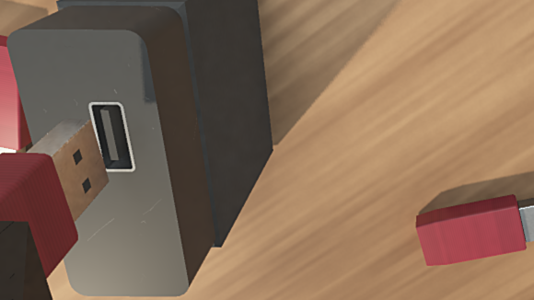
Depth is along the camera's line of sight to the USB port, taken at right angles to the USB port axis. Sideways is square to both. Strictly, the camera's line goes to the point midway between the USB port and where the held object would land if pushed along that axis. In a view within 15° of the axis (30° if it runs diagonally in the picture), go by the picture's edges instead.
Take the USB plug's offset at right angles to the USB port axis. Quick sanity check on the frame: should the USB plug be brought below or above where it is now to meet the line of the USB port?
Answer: Below

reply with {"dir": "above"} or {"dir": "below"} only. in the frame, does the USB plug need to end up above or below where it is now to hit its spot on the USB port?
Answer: {"dir": "below"}

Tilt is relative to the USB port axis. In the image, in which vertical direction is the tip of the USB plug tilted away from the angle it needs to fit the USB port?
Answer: Up

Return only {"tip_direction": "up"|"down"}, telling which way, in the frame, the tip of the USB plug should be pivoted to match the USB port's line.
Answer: {"tip_direction": "down"}

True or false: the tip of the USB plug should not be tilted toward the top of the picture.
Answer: True

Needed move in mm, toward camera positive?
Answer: -1.1 mm

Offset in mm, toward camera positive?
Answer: 1.1 mm

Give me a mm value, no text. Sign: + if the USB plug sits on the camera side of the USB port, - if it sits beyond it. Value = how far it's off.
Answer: 1.1

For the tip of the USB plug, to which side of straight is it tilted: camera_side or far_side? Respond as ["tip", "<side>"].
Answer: ["tip", "camera_side"]

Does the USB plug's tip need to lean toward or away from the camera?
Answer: It needs to lean away from the camera.

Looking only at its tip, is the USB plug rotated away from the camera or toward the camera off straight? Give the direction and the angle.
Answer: Toward the camera, 6°
